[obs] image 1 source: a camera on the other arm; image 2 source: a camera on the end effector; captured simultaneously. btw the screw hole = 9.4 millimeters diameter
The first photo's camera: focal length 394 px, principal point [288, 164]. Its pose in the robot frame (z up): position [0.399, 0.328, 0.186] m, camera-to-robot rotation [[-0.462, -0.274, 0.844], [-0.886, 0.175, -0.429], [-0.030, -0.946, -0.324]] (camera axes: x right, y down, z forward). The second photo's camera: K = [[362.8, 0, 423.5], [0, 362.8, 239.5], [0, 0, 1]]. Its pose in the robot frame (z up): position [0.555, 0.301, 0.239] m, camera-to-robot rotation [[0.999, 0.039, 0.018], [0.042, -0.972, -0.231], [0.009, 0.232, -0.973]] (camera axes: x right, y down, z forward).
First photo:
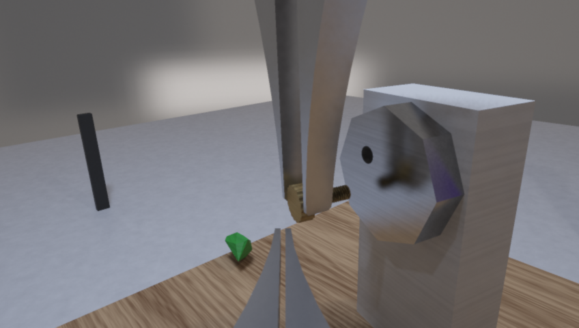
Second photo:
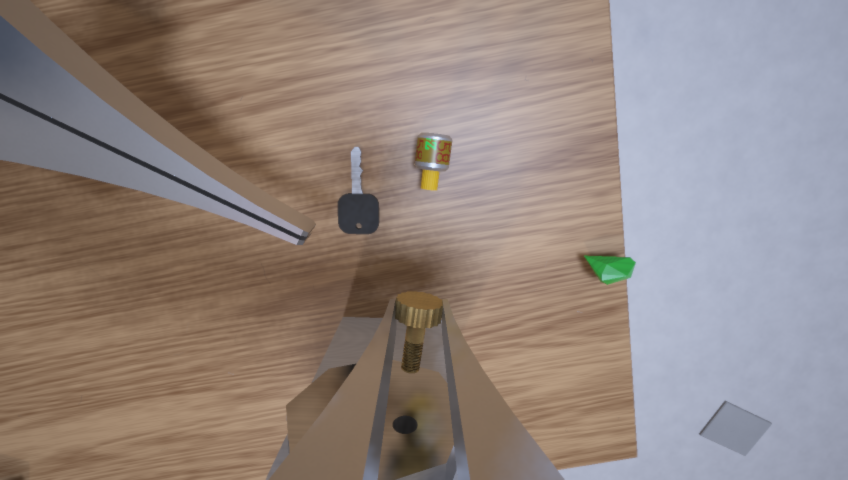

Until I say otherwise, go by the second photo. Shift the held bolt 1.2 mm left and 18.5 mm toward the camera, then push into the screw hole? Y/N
No. Swing the held bolt's tail end 6° left, pivoting on its tip. Then make that move, and slide it straight in.
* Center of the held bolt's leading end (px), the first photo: [347, 191]
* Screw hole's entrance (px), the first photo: [367, 154]
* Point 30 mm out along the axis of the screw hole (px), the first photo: [317, 165]
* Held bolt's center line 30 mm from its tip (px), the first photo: [294, 204]
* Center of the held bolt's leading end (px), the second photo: [410, 368]
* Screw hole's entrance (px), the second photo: [405, 424]
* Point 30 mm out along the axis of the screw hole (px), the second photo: [407, 351]
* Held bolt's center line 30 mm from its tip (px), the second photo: [420, 300]
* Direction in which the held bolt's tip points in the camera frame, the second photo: [-0.14, 0.97, 0.20]
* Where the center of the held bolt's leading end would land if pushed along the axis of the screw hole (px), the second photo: [409, 392]
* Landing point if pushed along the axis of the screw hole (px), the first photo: [364, 187]
